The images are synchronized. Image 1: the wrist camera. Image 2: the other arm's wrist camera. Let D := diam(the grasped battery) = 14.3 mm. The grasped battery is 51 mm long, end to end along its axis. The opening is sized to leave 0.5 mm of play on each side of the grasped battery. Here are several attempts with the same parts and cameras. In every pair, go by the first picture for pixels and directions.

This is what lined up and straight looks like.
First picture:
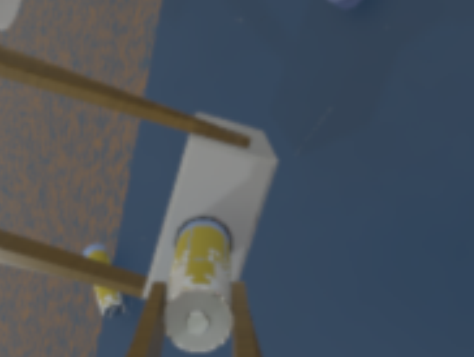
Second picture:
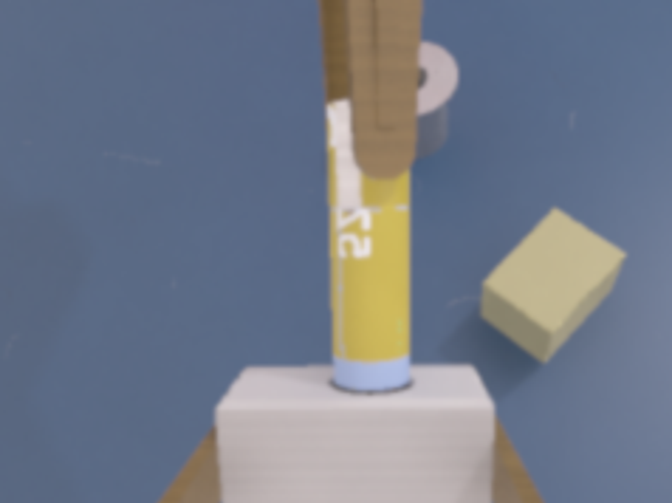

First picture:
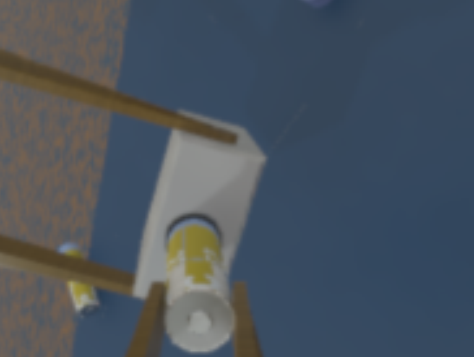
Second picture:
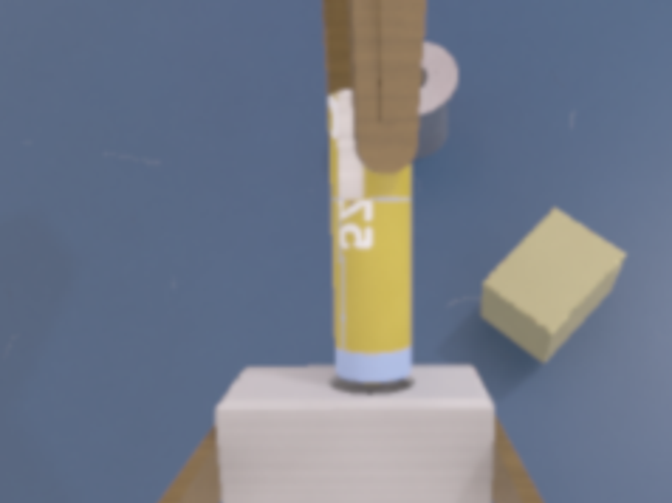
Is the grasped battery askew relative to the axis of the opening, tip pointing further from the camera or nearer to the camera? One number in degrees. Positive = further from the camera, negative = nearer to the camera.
0

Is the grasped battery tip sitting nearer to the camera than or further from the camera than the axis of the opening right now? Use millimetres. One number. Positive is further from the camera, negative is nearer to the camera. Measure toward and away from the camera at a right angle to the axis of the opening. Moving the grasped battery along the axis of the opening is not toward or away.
+0.4

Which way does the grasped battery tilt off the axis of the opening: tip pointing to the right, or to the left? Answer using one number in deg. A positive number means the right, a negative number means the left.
0
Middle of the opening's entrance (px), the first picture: [193, 240]
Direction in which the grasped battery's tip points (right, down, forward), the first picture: [0.00, -0.29, 0.96]

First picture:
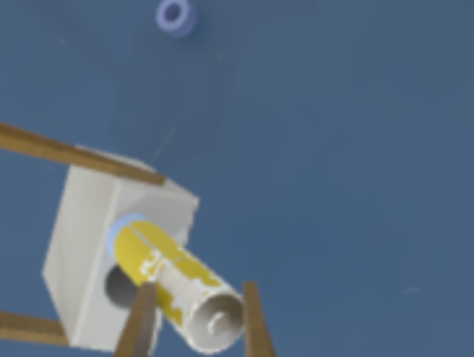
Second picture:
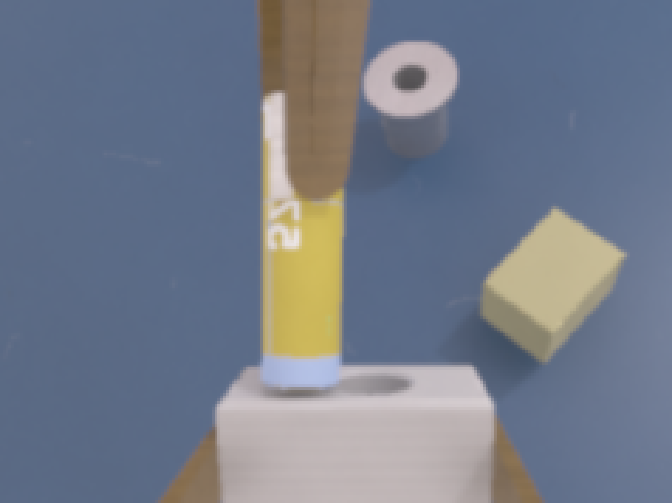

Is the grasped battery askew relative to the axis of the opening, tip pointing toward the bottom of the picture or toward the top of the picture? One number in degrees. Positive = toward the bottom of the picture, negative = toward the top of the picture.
-4

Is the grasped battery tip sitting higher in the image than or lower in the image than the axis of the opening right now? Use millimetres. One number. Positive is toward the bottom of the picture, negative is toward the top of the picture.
-13.9

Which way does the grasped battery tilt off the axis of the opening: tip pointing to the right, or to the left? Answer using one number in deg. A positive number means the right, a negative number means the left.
-6
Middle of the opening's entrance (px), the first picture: [132, 283]
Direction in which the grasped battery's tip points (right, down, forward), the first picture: [-0.42, -0.33, 0.85]
